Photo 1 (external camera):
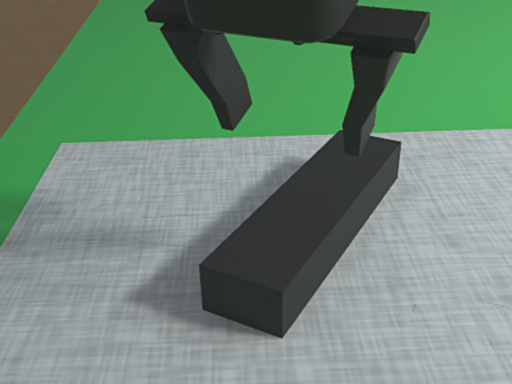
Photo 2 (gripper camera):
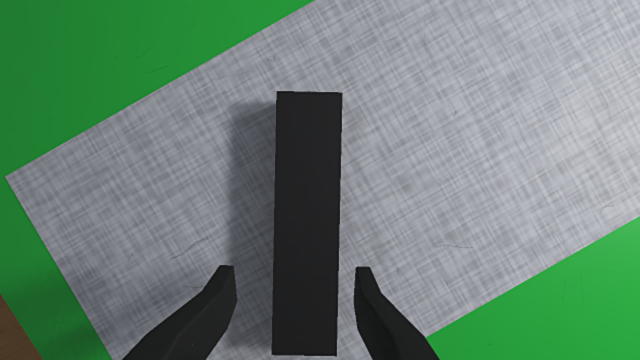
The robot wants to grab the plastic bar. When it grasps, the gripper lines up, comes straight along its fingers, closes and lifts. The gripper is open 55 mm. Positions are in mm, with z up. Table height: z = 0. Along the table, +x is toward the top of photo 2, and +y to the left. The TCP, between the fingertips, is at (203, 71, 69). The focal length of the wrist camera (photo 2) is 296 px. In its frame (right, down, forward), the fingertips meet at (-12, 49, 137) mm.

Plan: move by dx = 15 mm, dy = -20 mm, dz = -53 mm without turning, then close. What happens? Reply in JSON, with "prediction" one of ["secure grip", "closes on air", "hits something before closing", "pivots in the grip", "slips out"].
{"prediction": "hits something before closing"}

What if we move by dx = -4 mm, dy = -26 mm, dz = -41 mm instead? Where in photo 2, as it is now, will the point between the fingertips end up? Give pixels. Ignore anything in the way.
(343, 266)

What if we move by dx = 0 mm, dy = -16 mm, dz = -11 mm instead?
(329, 276)

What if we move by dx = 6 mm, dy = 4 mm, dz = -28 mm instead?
(291, 255)

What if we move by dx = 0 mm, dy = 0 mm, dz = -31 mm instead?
(299, 264)

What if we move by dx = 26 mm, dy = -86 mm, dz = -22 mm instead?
(457, 221)

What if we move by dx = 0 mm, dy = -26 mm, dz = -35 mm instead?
(345, 262)

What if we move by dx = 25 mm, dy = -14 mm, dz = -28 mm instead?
(323, 221)
